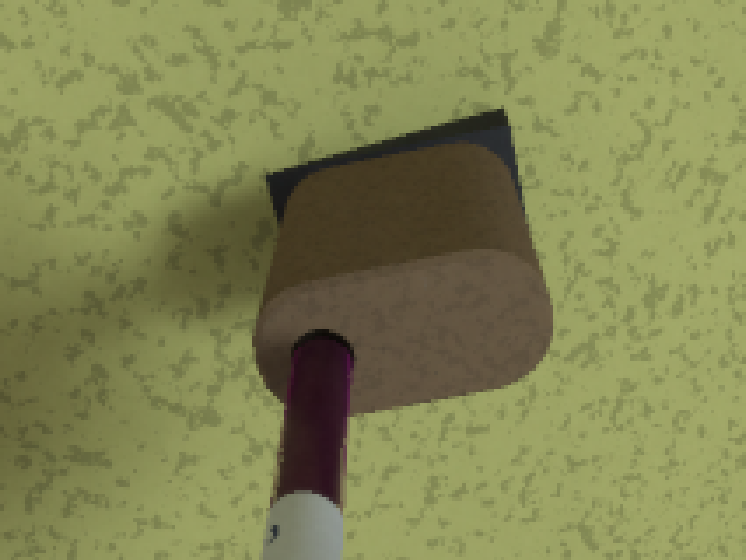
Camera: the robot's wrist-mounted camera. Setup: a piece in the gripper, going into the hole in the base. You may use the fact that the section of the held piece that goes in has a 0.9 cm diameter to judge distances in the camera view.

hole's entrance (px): (322, 358)
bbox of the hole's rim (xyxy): [290, 329, 354, 386]
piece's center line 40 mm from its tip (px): (305, 520)
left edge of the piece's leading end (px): (295, 358)
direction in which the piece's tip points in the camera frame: [-0.05, -0.44, 0.90]
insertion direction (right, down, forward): [-0.05, -0.44, 0.90]
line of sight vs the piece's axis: 28 deg
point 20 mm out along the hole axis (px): (314, 427)
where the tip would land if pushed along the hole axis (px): (322, 358)
